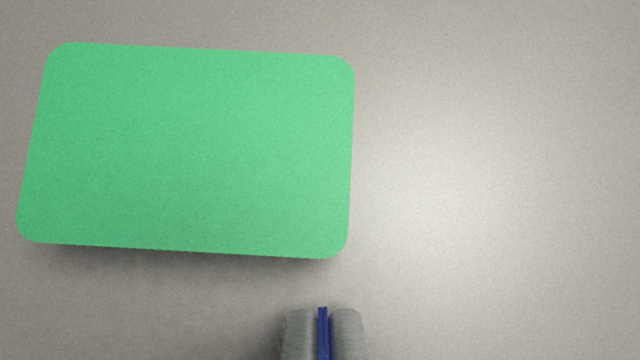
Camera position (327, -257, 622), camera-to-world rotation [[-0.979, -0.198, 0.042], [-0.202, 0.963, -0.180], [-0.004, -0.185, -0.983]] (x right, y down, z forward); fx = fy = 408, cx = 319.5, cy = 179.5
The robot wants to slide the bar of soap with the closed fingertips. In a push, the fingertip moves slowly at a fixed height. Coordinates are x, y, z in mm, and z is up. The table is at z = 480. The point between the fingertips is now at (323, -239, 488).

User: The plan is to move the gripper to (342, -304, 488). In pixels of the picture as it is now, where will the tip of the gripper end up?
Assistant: (307, 114)

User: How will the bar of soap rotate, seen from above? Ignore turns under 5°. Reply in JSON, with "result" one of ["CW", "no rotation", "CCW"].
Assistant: {"result": "CCW"}
